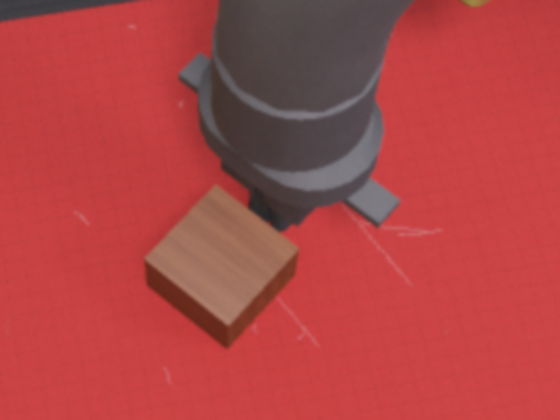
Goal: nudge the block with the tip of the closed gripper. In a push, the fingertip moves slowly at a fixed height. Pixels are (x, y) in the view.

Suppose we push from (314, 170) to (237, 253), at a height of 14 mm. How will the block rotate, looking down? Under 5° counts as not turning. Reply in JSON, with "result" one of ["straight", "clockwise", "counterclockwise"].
{"result": "straight"}
